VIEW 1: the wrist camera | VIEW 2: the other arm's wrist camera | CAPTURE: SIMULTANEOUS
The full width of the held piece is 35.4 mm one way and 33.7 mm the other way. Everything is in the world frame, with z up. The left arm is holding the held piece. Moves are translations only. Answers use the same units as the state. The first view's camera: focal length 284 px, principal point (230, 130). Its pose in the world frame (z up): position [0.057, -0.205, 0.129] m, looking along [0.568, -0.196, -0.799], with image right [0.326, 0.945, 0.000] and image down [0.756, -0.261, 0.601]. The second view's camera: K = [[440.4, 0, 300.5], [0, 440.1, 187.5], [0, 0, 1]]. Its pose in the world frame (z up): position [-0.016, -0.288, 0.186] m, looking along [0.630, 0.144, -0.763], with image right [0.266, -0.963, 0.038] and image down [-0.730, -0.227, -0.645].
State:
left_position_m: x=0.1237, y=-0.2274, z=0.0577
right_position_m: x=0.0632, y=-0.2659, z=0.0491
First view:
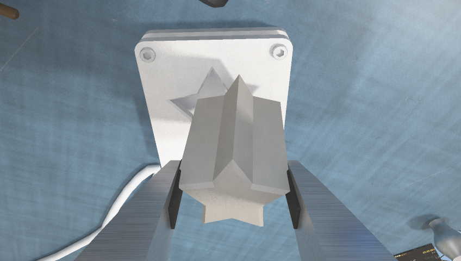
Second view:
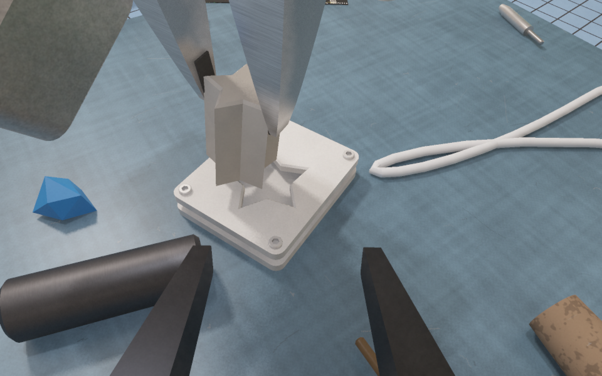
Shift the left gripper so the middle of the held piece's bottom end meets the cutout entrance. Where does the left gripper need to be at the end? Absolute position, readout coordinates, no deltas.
x=0.1265, y=-0.2400, z=0.0498
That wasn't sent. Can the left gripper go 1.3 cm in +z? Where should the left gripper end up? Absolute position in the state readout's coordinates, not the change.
x=0.1237, y=-0.2274, z=0.0707
